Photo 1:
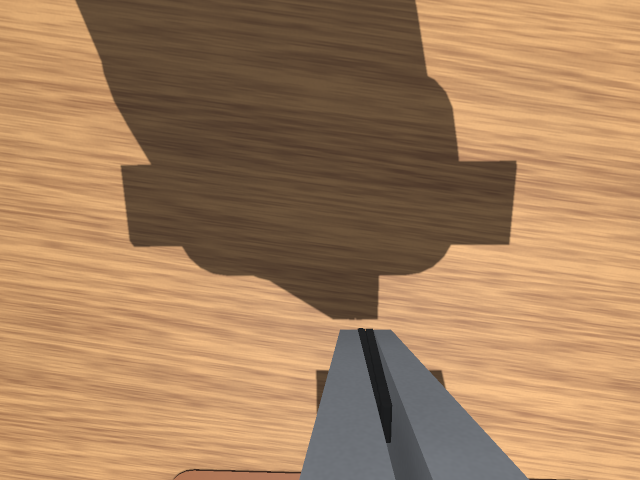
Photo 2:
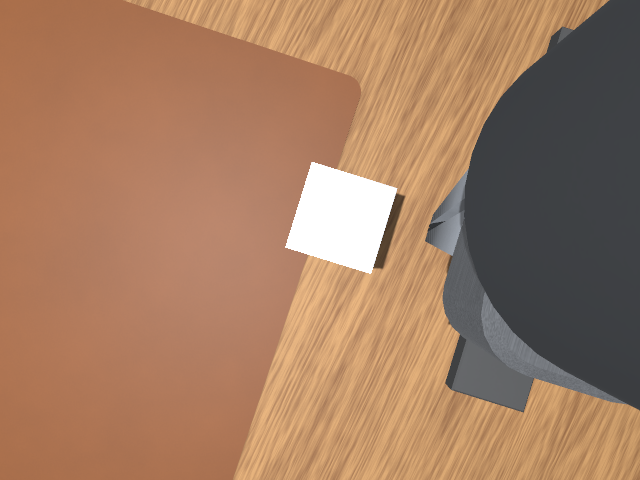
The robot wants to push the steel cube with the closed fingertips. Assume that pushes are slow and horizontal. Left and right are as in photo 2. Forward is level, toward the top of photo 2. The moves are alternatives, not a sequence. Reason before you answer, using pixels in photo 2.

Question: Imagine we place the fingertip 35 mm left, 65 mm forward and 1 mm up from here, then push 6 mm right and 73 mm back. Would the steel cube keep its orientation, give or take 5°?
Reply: Center of mass: (339, 220)
Path: (368, 103) to (379, 245)
Looking along the push, its line passes 20 mm left of the center of mass.
Pushing on the left turns it clockwise.
Answer: No

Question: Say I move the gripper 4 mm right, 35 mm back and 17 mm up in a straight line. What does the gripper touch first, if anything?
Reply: Path of the gripper's tip: (436, 230) to (455, 303)
Height above the table: 14 mm to 31 mm
Nothing is in the way.
Answer: Nothing

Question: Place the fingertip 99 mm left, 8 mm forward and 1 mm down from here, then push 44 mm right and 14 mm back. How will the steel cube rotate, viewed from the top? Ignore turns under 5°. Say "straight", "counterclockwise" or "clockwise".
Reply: Center of mass: (339, 220)
Path: (246, 215) to (330, 241)
Looking along the push, its line passes 11 mm right of the center of mass.
Pushing on the right turns it counterclockwise.
Answer: counterclockwise

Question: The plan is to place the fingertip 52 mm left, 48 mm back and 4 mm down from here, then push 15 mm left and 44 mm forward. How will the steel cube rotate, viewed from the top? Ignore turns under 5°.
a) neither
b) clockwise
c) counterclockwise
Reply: Center of mass: (339, 220)
Path: (336, 321) to (307, 238)
Looking along the push, its line passes 18 mm left of the center of mass.
Pushing on the left turns it clockwise.
Answer: b

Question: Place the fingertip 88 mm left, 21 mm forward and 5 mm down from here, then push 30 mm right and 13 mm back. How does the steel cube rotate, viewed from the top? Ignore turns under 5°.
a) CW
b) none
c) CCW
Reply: Center of mass: (339, 220)
Path: (267, 192) to (324, 216)
The line of the push goes through the center of mass.
That leaves almost no lever to turn it.
Answer: b

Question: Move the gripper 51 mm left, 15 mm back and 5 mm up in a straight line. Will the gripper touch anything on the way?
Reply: Path of the gripper's tip: (436, 230) to (337, 260)
Height above the table: 14 mm to 19 mm
After 27 mm, a finger hits the steel cube at (379, 243).
Answer: Yes
